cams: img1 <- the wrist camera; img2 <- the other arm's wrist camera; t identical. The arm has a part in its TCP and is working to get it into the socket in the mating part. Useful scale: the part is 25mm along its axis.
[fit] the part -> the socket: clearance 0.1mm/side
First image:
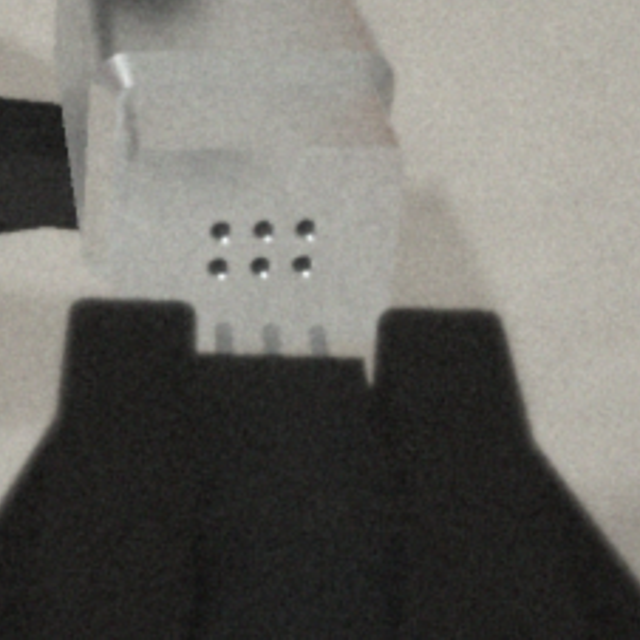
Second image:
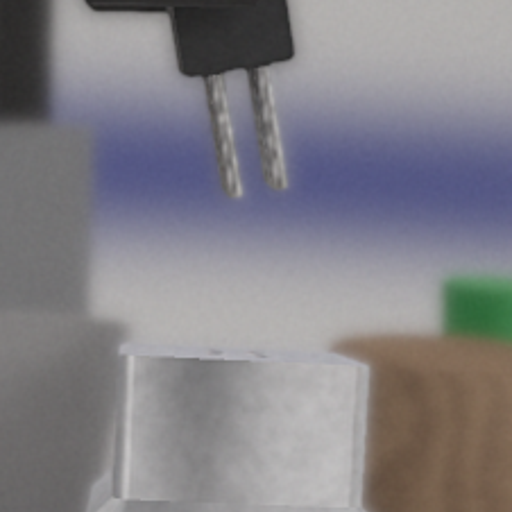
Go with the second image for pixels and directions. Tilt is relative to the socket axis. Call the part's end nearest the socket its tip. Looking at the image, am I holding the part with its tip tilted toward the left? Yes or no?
No

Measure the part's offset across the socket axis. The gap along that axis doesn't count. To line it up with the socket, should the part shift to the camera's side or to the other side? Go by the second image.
the other side

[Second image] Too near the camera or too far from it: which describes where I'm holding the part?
Too near the camera.

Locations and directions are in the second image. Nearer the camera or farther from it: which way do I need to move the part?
Farther from it.

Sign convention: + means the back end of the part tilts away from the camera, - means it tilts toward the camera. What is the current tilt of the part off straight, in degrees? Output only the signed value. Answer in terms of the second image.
-9

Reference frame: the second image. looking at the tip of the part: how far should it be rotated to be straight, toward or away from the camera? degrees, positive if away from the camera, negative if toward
-9°
